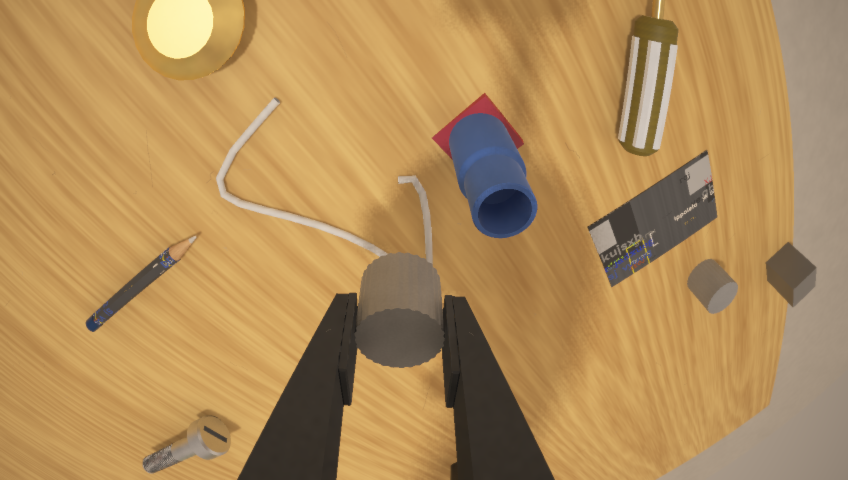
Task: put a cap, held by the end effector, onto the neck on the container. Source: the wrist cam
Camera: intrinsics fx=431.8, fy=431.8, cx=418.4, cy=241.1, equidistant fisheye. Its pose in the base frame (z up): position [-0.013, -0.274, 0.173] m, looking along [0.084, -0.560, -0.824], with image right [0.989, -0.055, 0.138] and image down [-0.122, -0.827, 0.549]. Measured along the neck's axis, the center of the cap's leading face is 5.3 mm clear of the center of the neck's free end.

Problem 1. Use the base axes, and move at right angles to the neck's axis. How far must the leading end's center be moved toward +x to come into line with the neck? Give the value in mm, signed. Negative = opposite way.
36
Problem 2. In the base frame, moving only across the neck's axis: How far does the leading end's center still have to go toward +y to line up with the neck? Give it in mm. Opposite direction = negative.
24
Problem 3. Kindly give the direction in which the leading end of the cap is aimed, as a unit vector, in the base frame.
[0.12, 0.02, -0.99]
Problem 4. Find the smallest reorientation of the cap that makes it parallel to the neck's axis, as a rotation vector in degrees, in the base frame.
[3, 1, 0]
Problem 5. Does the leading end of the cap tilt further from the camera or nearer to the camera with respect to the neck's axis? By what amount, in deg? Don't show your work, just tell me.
Further, 3.4°
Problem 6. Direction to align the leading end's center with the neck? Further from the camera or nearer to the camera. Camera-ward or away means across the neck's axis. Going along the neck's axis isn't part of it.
Nearer
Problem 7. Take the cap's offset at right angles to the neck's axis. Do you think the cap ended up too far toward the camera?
No
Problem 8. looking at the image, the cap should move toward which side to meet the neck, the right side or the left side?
the right side
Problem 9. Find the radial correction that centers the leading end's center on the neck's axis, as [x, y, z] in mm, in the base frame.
[35.8, 23.7, 5.4]
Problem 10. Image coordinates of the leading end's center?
[400, 283]
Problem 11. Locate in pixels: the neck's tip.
[505, 212]
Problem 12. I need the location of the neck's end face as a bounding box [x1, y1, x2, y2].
[473, 184, 536, 237]
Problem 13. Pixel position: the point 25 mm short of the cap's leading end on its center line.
[399, 337]
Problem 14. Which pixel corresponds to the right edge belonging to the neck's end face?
[536, 207]
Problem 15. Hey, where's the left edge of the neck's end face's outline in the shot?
[473, 217]
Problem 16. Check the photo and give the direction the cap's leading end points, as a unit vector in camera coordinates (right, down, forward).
[-0.02, -0.58, 0.82]
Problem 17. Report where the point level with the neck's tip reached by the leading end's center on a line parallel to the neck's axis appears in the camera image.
[400, 273]
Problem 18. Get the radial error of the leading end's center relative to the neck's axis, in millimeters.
43 mm
